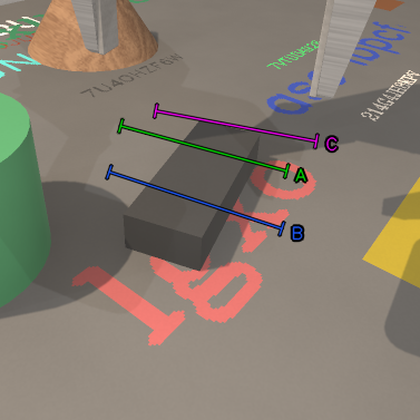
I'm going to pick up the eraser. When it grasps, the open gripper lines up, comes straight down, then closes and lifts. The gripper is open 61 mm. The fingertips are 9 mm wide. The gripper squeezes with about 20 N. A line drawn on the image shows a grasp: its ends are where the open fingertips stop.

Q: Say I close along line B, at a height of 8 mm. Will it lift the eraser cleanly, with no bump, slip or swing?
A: Yes
